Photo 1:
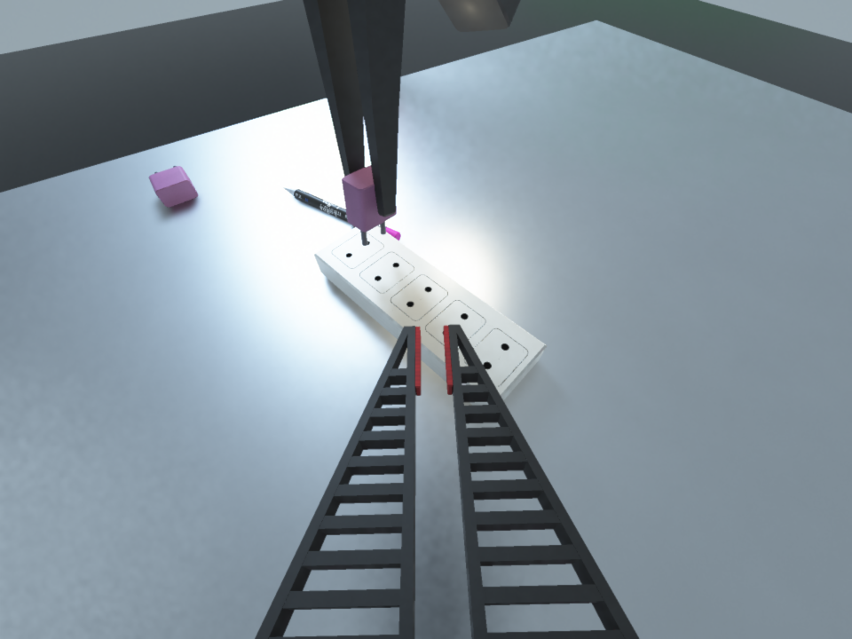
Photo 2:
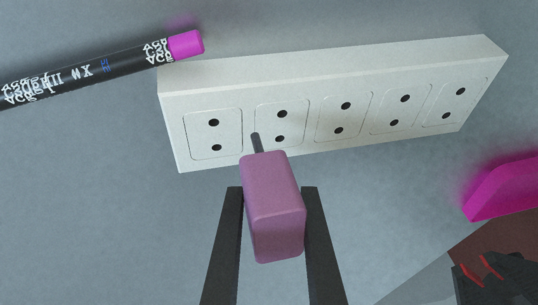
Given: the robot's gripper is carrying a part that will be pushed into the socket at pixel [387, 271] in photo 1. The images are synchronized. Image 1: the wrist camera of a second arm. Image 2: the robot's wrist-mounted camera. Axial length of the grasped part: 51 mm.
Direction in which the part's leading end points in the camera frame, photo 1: [-0.05, 0.62, 0.78]
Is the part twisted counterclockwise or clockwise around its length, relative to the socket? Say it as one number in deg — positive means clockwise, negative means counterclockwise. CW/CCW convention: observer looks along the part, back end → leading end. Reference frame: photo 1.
-2
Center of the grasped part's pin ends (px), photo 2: (255, 149)
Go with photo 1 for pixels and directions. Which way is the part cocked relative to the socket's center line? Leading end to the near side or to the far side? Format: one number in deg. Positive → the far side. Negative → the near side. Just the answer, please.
-4
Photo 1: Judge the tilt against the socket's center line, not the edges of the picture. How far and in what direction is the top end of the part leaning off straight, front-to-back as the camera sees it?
4° away from the camera
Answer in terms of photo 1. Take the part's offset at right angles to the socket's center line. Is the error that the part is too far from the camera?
Yes
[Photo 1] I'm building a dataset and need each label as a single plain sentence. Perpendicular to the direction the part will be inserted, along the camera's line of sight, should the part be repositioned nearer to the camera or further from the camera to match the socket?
It should be repositioned nearer to the camera.
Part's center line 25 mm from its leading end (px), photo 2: (266, 188)
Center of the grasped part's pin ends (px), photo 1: (374, 239)
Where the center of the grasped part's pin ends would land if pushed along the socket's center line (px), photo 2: (248, 123)
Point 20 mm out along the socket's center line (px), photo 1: (384, 253)
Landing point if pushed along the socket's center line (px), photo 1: (377, 256)
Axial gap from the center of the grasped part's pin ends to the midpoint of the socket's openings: 19 mm
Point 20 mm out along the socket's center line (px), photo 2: (290, 154)
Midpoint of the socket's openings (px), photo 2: (280, 126)
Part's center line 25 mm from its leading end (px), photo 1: (371, 210)
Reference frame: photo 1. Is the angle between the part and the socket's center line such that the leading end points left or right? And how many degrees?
Left, 5 degrees
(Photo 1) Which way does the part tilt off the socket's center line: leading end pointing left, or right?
Left
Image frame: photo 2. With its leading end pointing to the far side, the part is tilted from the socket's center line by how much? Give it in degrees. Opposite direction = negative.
6
